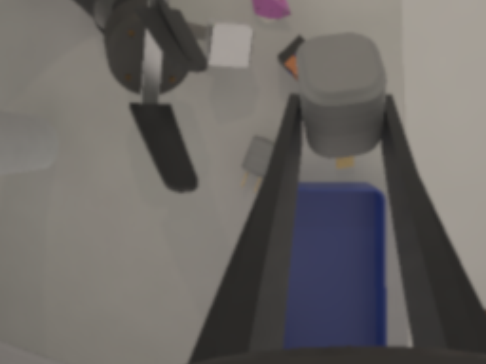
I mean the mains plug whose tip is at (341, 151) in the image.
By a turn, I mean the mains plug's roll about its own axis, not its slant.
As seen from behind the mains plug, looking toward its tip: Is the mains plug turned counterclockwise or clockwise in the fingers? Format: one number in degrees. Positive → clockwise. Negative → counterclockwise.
-9.8
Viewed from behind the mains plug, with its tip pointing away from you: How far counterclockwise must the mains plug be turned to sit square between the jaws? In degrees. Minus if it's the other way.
-9.8
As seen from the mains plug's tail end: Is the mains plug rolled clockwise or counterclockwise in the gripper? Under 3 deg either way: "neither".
Counterclockwise
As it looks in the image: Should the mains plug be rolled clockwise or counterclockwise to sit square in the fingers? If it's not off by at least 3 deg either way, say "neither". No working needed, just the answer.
Clockwise
